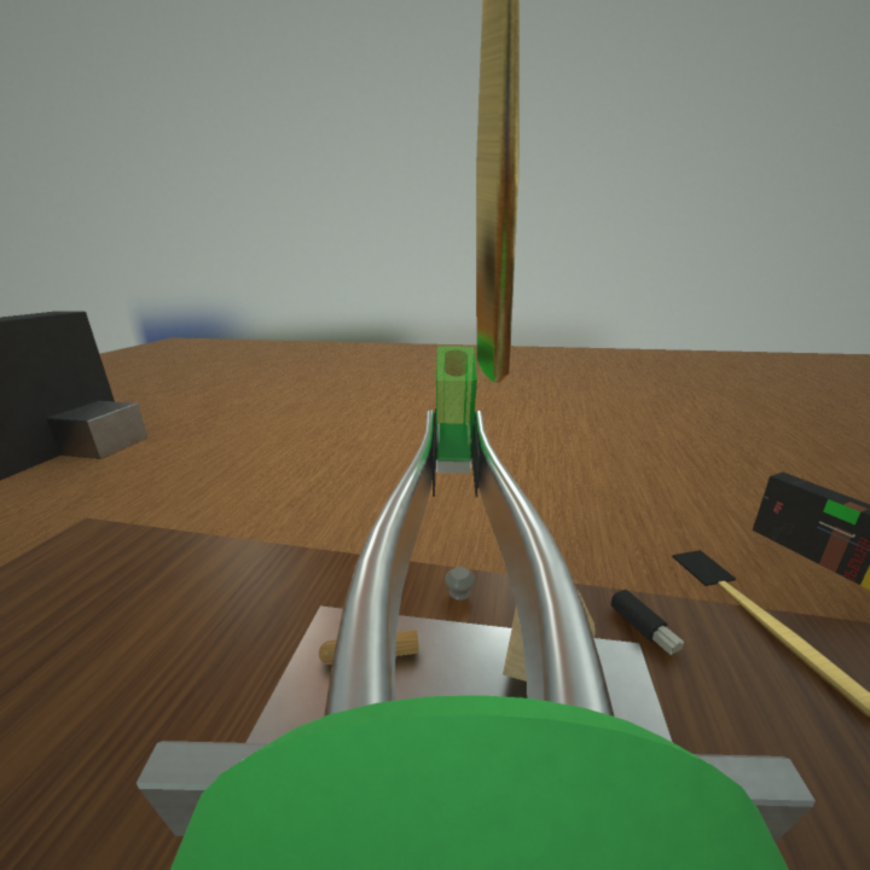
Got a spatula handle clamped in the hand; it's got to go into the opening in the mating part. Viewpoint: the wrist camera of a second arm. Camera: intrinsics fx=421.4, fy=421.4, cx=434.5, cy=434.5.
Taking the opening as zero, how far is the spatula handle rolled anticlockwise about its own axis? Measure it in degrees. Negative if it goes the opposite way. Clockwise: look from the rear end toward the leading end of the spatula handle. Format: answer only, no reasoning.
23

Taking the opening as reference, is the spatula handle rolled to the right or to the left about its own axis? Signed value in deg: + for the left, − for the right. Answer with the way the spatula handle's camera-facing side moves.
-23

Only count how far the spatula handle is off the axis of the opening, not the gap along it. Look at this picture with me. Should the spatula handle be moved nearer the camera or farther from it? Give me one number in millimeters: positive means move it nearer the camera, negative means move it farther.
-9 mm

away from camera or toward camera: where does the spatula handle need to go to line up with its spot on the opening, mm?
away from camera, 9 mm

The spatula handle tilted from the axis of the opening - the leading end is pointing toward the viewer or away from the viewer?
toward

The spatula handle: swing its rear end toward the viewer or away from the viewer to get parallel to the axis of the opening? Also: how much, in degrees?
toward, 2 degrees

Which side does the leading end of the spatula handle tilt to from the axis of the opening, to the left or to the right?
right

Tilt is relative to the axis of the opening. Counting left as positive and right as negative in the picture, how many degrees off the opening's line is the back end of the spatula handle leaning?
4°
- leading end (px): (492, 376)
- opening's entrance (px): (456, 362)
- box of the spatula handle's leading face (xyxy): [482, 369, 502, 382]
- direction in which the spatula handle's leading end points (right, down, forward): [0.06, 0.80, 0.59]
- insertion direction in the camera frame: [0.00, 0.77, 0.63]

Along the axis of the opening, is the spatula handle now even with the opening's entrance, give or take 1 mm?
yes
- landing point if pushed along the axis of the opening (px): (492, 377)
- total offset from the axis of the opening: 16 mm
